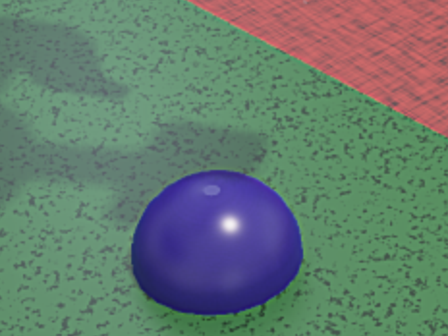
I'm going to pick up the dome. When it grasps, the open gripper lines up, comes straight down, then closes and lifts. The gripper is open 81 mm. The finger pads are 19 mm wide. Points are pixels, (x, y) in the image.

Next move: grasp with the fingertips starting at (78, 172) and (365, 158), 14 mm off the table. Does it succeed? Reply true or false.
false
